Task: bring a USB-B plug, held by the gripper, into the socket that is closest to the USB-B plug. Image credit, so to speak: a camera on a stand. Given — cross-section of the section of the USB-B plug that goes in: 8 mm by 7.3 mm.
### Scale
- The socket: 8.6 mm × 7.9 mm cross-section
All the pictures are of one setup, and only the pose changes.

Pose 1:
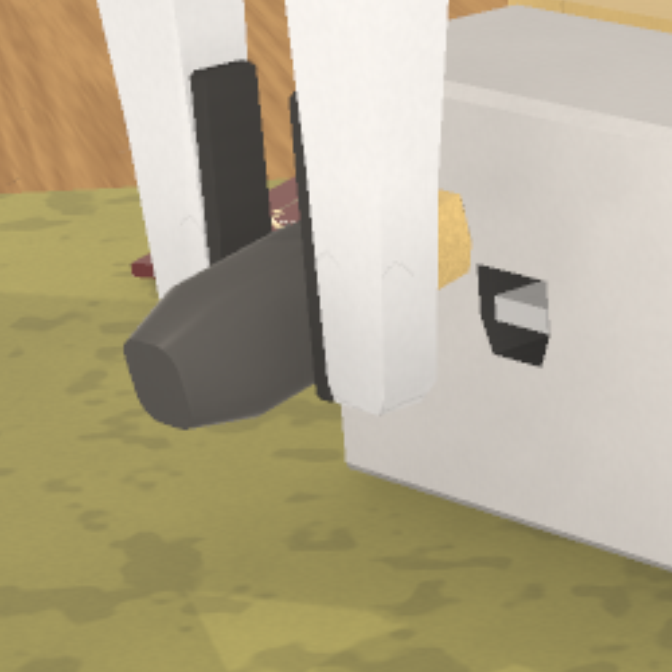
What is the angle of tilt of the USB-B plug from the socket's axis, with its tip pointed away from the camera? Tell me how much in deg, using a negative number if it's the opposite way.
-5
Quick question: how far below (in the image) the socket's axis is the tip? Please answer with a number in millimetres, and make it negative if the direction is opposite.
-9.2
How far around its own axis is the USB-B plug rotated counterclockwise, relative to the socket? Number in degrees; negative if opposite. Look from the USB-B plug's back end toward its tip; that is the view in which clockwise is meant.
0
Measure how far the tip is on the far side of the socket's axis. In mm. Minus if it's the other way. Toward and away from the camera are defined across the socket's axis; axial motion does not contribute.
-2.4
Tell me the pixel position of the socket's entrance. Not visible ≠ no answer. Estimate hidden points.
[514, 317]
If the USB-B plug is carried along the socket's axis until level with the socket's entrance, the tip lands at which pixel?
[498, 207]
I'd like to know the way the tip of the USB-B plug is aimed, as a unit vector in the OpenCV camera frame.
[0.63, -0.50, 0.59]

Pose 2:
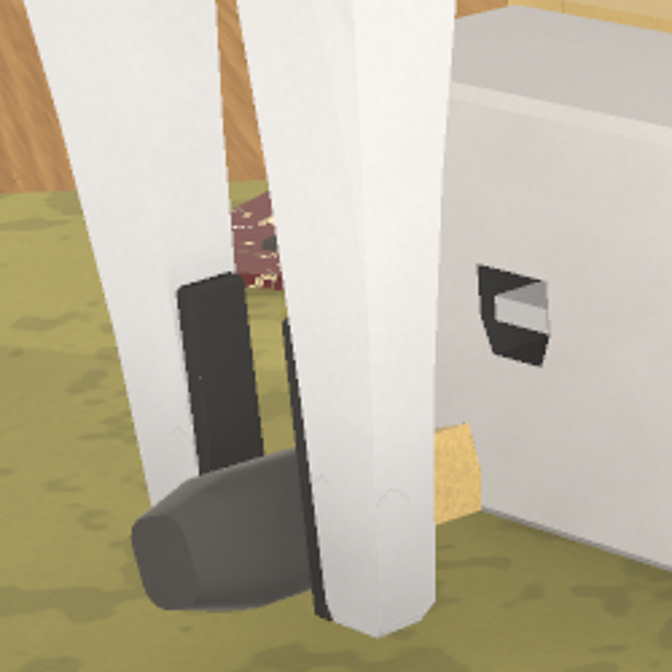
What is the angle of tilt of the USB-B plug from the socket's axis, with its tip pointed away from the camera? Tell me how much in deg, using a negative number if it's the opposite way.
3
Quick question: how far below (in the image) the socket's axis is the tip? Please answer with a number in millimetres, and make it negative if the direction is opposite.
10.4
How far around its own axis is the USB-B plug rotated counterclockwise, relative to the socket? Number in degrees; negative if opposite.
18
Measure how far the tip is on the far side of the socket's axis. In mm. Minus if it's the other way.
-0.1
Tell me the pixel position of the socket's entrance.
[514, 317]
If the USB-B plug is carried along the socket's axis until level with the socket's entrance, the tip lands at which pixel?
[555, 431]
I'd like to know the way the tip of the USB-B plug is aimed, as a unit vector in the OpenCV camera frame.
[0.61, -0.29, 0.74]

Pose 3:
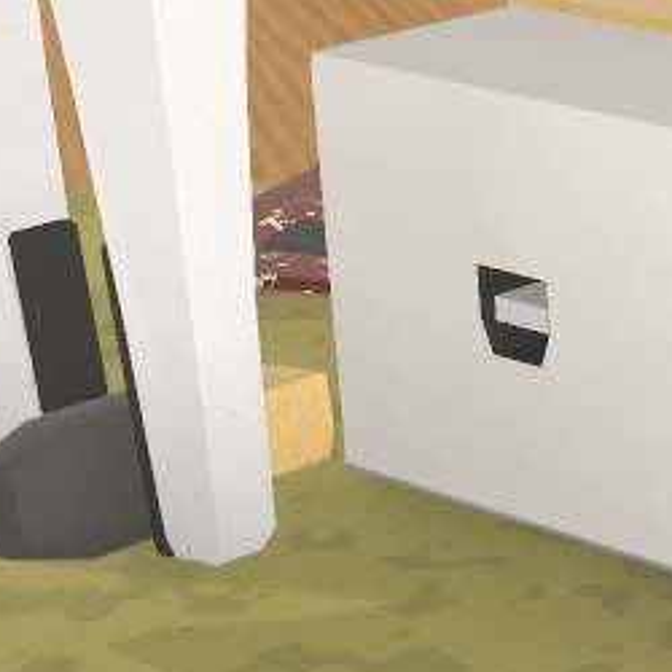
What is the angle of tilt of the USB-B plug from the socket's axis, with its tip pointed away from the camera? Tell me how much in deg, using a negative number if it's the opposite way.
0
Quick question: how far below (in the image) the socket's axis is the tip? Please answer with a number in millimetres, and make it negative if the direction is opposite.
1.9
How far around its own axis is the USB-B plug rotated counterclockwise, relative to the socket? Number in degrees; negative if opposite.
6
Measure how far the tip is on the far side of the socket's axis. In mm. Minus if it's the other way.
4.4
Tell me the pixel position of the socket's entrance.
[514, 317]
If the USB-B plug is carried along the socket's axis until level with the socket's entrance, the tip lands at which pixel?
[490, 348]
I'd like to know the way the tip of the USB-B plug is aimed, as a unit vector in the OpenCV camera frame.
[0.64, -0.32, 0.70]

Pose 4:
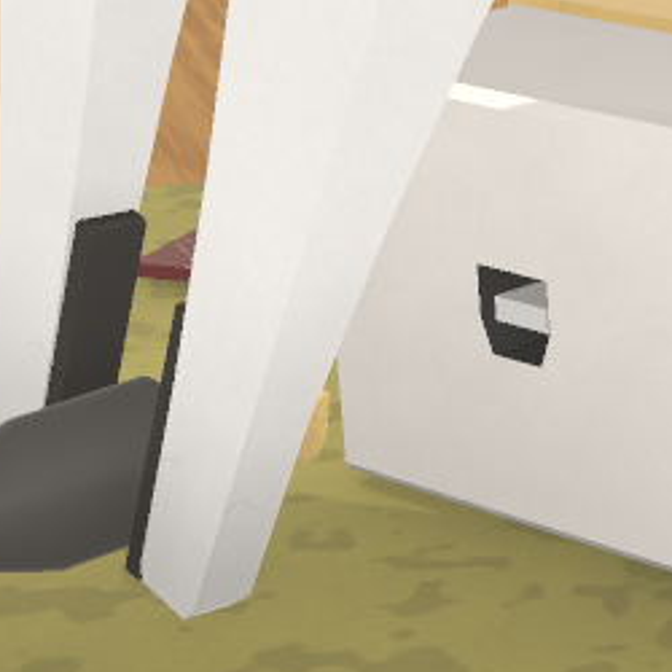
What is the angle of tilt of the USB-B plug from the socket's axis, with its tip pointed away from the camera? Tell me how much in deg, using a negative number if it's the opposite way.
-7
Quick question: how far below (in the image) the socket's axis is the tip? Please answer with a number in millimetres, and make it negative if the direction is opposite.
1.3
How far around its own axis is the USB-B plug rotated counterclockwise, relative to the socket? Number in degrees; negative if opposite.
-20
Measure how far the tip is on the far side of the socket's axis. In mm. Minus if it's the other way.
0.5
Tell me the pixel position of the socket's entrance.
[514, 317]
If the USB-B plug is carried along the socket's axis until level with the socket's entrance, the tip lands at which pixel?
[515, 332]
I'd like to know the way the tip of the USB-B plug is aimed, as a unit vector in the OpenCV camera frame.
[0.72, -0.35, 0.60]
